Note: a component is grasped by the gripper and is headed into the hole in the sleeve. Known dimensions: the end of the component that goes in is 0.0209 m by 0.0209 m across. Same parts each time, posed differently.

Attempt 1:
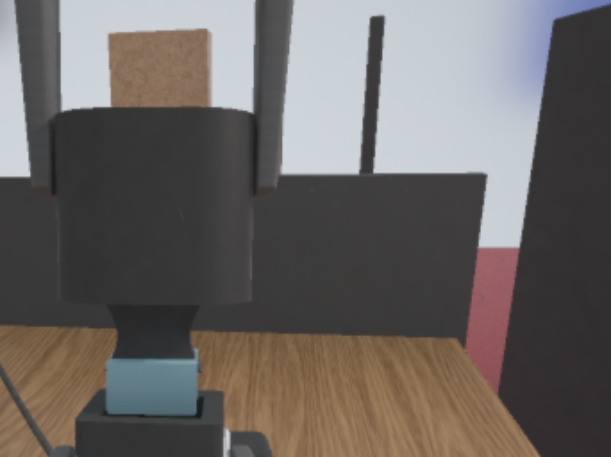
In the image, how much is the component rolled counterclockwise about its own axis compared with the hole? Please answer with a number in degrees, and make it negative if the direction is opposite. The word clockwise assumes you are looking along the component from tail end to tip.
+3

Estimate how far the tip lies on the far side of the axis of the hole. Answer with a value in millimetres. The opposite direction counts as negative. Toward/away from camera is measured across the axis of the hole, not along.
-0.2

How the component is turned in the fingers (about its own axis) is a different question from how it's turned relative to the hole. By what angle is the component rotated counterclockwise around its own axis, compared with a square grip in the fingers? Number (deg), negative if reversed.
0

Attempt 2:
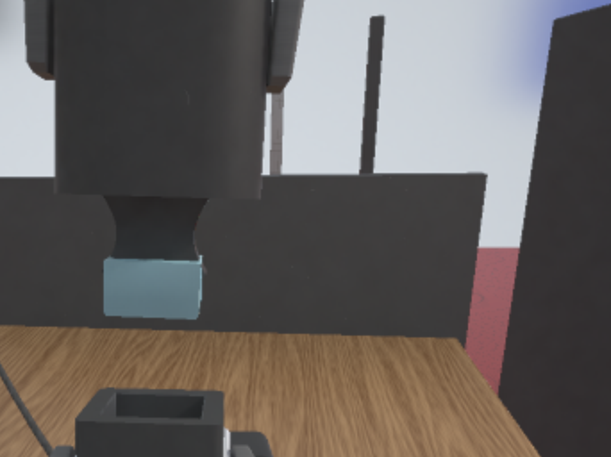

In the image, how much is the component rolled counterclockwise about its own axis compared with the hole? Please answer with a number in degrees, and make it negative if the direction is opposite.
+1

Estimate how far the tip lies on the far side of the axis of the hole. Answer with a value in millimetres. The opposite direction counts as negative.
-5.6

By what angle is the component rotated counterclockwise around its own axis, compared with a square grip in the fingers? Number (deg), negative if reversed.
0

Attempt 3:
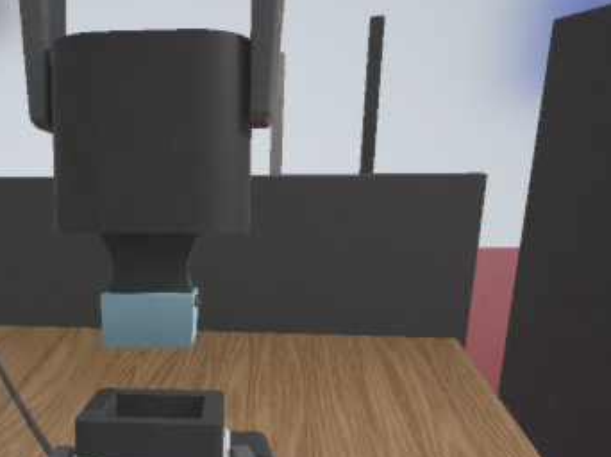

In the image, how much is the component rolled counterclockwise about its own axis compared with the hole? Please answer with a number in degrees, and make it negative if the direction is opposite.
0

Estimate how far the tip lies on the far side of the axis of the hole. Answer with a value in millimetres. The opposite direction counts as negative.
+0.7

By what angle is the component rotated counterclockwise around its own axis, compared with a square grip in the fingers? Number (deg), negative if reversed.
+6

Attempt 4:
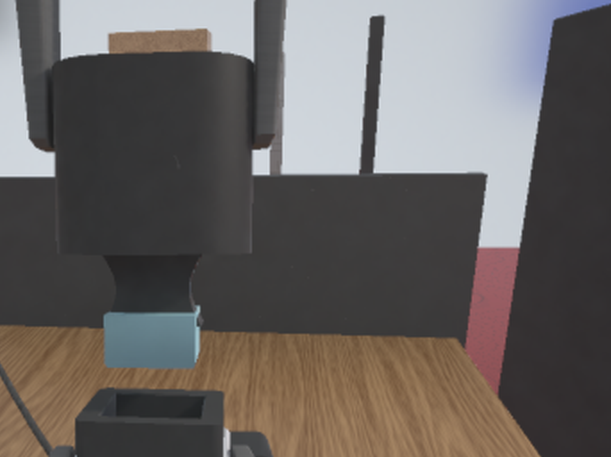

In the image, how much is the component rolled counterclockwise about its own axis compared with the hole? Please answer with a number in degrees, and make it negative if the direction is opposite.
0

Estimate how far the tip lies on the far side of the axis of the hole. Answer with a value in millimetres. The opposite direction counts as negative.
-0.1

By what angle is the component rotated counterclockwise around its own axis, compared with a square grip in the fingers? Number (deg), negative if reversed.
0

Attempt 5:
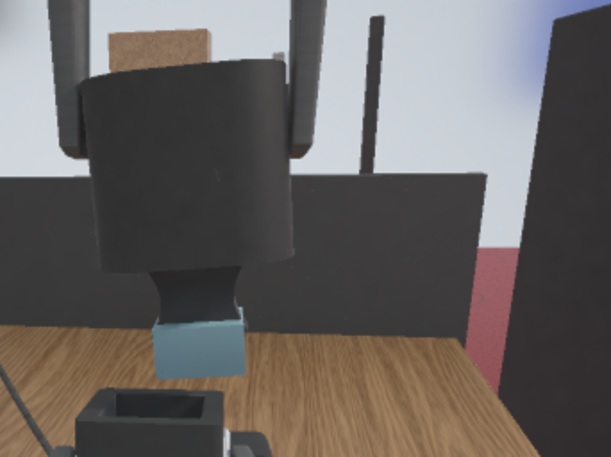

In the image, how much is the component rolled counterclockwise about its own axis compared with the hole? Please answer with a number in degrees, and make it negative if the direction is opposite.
0

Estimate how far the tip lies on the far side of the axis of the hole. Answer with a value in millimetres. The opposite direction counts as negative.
+1.8

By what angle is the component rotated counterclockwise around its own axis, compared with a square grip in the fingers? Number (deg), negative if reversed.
0

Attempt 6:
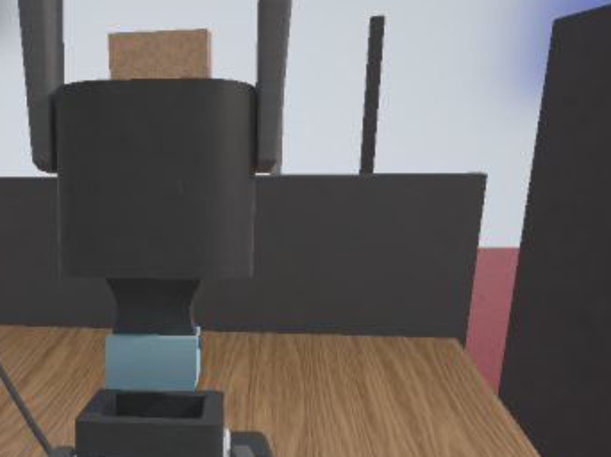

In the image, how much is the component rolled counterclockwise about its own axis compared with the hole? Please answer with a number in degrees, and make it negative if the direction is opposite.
0

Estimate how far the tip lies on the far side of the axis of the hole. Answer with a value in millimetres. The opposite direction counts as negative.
0.0

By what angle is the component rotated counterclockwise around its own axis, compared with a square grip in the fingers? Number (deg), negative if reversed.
0

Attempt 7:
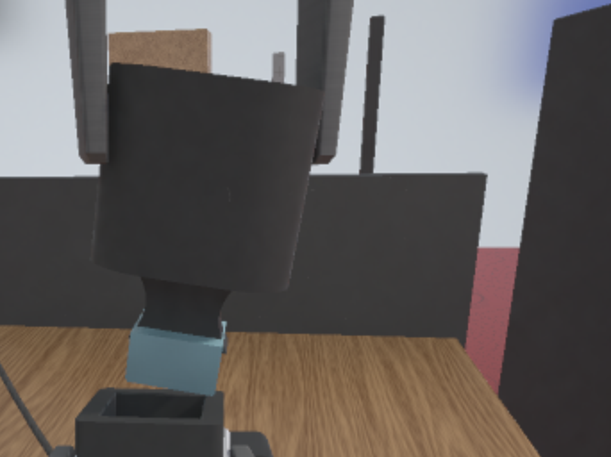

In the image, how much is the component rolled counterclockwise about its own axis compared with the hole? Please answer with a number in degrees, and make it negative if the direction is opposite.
-1

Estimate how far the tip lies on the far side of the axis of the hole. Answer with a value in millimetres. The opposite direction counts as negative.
-0.9

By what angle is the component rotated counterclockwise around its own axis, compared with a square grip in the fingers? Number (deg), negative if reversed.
-20
